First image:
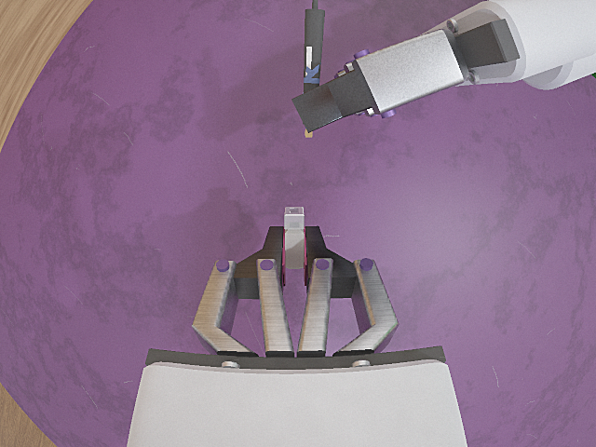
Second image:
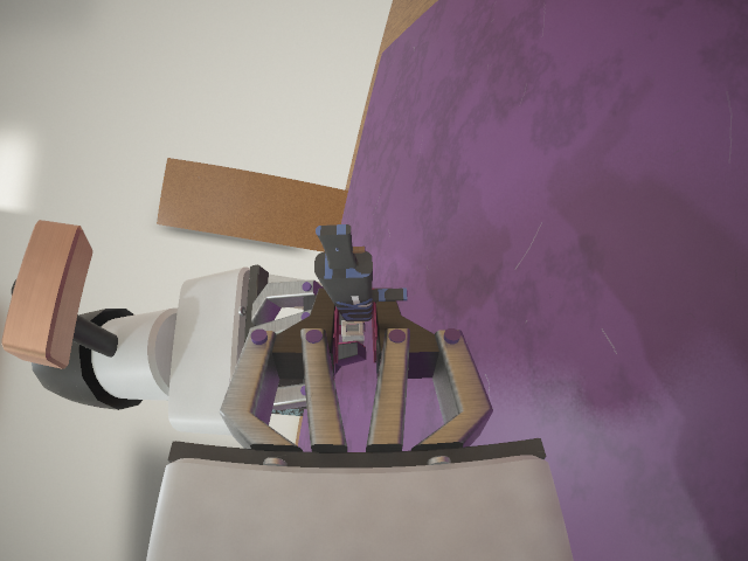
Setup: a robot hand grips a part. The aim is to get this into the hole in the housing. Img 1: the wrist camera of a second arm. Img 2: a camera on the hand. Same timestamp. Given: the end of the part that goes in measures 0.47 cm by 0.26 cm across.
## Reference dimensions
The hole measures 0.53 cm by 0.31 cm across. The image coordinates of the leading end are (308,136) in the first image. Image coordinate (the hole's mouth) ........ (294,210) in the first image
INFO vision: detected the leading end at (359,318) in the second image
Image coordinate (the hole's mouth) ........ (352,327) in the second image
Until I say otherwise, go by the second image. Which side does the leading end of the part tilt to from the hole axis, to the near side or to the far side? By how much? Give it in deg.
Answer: 3° to the far side

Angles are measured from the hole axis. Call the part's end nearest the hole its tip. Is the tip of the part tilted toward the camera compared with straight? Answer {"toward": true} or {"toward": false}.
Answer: {"toward": false}

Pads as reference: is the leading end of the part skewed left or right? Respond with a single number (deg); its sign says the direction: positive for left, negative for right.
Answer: -5

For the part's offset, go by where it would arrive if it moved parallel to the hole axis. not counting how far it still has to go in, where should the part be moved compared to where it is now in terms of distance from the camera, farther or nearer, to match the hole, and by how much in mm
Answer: farther, 5 mm

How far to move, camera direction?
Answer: 5 mm away from the camera.

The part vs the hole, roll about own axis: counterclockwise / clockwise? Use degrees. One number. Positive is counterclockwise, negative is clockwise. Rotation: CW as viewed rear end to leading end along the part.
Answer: -2

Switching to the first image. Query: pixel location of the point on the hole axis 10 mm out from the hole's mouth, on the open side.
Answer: (294,184)

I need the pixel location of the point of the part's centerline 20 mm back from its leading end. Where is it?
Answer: (311,81)

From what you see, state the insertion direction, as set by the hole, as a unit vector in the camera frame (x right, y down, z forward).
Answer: [0.00, 0.93, 0.36]

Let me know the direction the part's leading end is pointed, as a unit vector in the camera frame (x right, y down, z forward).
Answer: [-0.04, 0.89, 0.44]

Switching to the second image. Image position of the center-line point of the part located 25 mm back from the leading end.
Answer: (351,294)

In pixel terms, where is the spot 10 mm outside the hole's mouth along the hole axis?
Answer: (352,320)

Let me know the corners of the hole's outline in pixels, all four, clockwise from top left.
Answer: (346,324), (358,323), (359,331), (346,331)

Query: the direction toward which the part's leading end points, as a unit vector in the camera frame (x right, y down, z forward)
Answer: [0.04, 0.37, 0.93]

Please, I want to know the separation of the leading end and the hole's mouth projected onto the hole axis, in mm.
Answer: 28

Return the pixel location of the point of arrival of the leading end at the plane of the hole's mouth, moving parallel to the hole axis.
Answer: (358,340)

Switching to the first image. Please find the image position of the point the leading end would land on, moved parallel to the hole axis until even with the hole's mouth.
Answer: (308,208)
